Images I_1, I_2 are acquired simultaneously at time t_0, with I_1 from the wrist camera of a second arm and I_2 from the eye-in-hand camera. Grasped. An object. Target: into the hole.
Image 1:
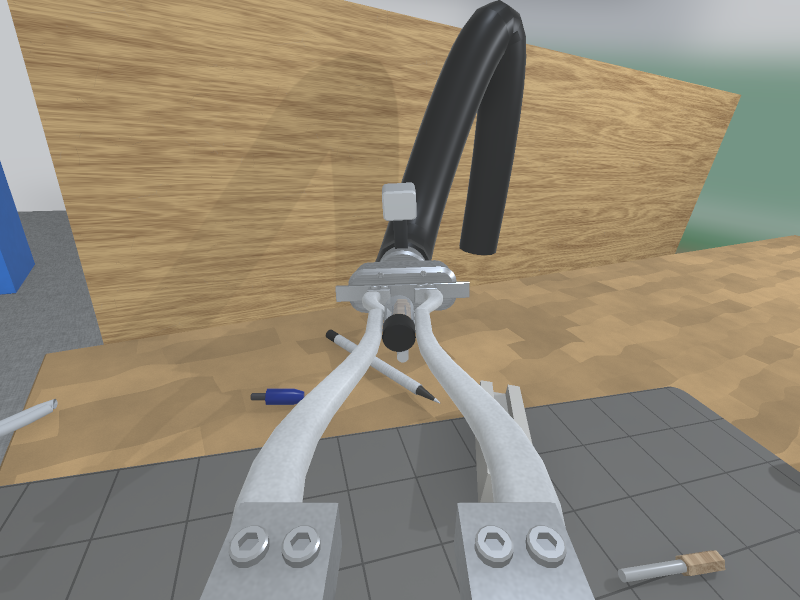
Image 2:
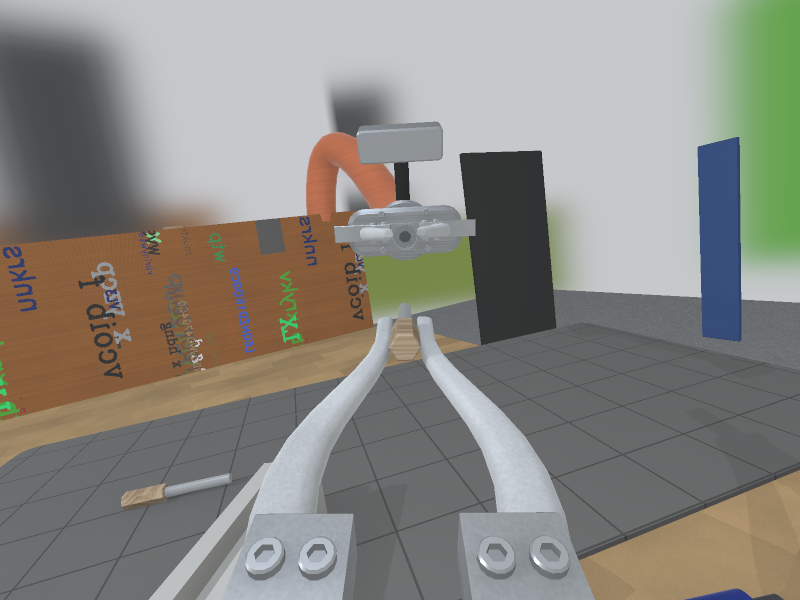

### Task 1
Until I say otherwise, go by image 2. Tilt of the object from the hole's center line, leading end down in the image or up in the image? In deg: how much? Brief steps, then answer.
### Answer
Leading end at [404, 308]
50 mm back along its center line: [405, 340]
If it were straight, that would be at [404, 340]
The difference has a component of 0.1 px down in the image
At about 2.97 px/mm, that's 0.1 / 2.97 = 0.0 mm
Its rear end leans asin(0.0 / 50) = 0° that way
So: 0°
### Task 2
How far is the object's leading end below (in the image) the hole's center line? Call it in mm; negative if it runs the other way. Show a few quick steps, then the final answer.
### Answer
Leading end at [404, 308], hole at [405, 237]
Gap along the axis ≈ 13.2 mm
Pushed straight in, it lands at [404, 303]
Its miss has a component of 65.9 px down in the image
Scale that way ≈ 2.09 px/mm
Offset = 65.9 / 2.09 = 31.5 mm
So: 31.5
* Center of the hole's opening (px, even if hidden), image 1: [399, 308]
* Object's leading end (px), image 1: [402, 357]
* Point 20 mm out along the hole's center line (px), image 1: [399, 289]
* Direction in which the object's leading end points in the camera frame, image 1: [0.00, 0.41, -0.91]
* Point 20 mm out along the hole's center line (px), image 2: [405, 238]
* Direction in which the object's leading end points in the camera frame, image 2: [0.01, -0.18, 0.98]
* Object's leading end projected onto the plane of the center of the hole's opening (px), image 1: [403, 373]
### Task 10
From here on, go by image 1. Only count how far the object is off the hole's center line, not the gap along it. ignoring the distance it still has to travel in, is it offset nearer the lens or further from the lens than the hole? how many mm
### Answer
further from the lens, 31.5 mm
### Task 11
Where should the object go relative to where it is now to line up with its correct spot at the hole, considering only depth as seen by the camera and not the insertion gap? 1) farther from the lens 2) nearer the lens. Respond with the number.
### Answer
2
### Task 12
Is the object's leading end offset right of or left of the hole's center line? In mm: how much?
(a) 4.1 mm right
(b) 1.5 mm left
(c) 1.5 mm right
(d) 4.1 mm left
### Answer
c
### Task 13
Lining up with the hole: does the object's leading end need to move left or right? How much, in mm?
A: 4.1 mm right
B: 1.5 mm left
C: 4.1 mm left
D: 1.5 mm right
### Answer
B
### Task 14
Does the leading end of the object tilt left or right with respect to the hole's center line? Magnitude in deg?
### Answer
0°
